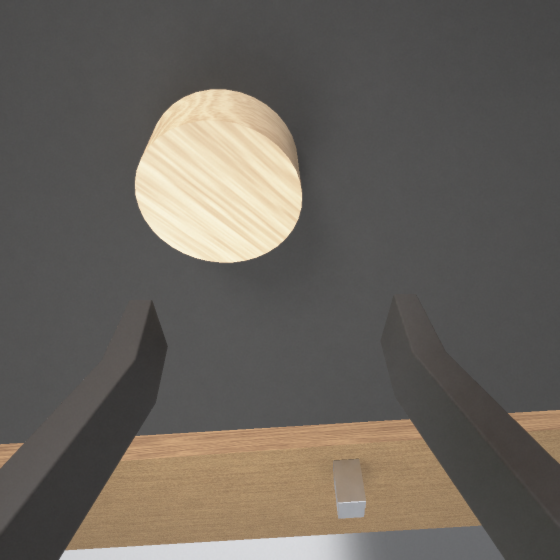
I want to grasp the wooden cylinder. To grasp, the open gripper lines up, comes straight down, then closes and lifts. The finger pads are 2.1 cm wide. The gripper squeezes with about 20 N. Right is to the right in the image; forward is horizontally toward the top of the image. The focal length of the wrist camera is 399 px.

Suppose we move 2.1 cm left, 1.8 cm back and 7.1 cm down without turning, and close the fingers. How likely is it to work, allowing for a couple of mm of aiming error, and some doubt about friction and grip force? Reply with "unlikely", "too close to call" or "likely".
too close to call

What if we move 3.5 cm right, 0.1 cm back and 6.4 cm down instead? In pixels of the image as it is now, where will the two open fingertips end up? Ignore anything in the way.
(279, 199) and (437, 196)

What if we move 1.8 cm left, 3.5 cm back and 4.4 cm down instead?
(155, 296) and (305, 293)

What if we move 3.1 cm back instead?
(180, 384) and (368, 379)

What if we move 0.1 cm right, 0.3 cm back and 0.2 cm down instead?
(166, 327) and (384, 322)

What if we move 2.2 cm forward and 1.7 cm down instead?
(154, 223) and (388, 219)

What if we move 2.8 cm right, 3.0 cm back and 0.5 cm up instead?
(264, 392) and (457, 387)

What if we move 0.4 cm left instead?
(147, 325) and (373, 319)

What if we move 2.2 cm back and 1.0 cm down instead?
(180, 343) and (367, 338)
